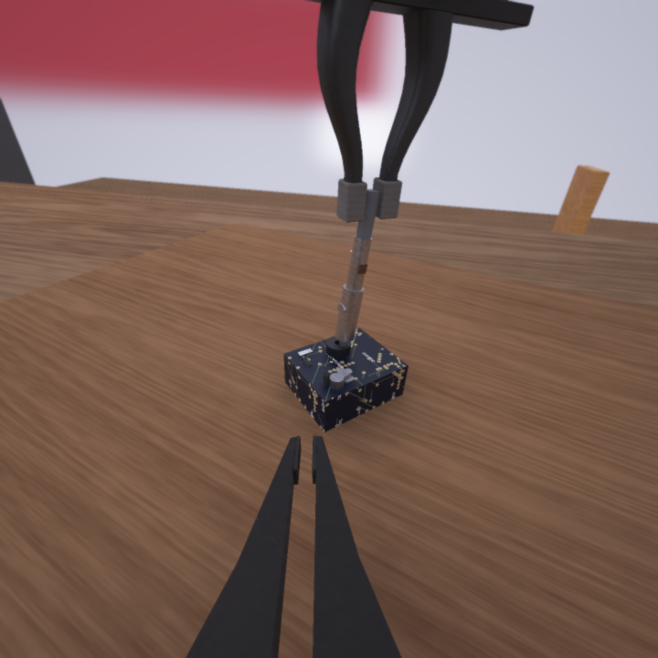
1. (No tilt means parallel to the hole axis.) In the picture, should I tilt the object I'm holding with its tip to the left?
No

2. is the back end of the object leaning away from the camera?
yes

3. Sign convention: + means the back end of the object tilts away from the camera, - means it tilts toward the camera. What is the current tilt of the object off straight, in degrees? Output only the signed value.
+3.2

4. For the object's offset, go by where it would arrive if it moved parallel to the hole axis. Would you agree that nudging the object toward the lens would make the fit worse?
Yes

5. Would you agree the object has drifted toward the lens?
Yes

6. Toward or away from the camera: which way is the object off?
Toward the camera

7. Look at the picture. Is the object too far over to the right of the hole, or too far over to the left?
right

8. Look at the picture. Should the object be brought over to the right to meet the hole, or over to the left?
left

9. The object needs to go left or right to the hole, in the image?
Left
